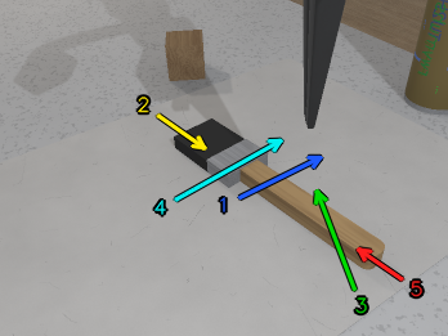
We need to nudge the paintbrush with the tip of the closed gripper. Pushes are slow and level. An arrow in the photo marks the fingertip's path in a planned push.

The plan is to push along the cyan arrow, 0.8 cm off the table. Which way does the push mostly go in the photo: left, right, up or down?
right

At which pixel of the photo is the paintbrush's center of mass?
(254, 174)

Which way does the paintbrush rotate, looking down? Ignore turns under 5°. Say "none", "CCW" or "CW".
CW
